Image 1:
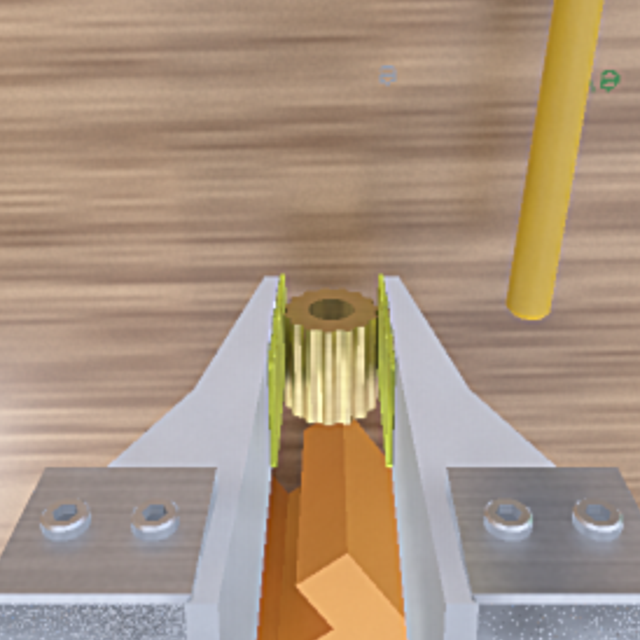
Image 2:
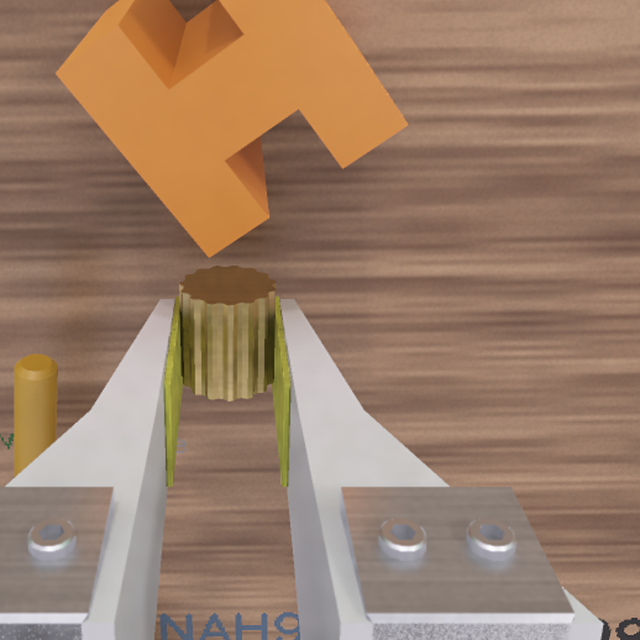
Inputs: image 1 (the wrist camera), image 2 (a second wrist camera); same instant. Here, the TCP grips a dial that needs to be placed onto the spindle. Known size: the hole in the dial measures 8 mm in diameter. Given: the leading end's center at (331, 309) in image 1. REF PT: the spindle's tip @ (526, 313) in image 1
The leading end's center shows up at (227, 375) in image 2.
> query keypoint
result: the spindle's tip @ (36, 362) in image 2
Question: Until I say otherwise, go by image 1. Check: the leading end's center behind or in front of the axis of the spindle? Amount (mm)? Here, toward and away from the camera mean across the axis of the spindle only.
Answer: In front, 7.5 mm
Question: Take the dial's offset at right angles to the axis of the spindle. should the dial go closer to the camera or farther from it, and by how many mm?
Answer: farther from the camera, 7.5 mm
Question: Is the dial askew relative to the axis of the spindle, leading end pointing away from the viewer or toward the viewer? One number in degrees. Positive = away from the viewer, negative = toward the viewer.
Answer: -5
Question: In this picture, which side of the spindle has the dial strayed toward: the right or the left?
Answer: It has strayed toward the left.
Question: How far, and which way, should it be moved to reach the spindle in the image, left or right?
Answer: 33.5 mm right
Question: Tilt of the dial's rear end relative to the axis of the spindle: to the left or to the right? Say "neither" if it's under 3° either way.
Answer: Right
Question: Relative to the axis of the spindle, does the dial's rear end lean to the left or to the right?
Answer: Right
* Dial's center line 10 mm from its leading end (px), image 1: (331, 360)
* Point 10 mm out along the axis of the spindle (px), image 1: (517, 365)
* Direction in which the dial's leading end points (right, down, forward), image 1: [0.00, -0.95, -0.31]
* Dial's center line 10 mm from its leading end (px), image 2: (227, 324)
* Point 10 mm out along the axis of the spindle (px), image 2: (36, 313)
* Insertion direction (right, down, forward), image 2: [-0.10, 0.92, 0.38]
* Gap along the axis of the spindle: 1.8 mm
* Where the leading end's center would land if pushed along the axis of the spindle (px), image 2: (226, 384)
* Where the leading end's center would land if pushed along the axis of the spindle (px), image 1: (332, 299)
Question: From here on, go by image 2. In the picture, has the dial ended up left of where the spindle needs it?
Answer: No
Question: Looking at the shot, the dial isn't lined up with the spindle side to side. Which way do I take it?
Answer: Left
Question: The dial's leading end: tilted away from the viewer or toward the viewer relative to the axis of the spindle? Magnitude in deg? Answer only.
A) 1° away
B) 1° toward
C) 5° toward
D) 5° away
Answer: C
